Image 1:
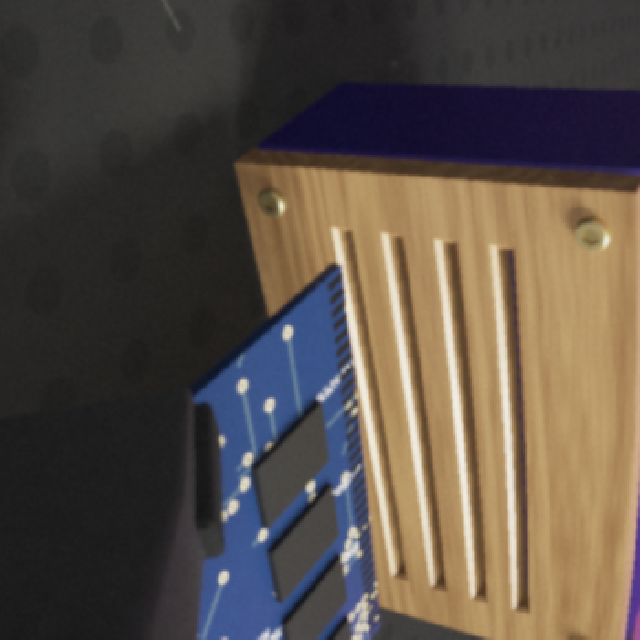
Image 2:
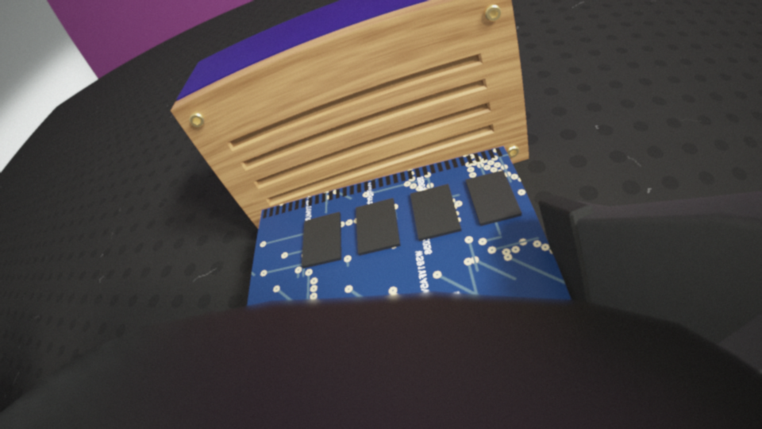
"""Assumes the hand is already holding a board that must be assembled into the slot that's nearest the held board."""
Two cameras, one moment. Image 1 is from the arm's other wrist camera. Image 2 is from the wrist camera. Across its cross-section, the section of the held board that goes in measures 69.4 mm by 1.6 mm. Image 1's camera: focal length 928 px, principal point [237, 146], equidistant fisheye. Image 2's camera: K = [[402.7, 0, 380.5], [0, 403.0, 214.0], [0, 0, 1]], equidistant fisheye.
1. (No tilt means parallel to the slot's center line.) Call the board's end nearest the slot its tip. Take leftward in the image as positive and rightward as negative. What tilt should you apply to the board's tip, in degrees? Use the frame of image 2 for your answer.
3°

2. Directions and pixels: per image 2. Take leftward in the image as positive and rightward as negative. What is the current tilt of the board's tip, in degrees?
-3°

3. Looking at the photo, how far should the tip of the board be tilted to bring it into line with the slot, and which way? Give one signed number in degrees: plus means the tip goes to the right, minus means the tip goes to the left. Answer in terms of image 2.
-3°

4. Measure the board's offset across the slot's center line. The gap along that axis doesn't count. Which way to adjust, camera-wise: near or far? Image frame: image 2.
Far.

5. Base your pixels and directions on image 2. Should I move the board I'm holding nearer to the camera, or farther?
I should move it farther.
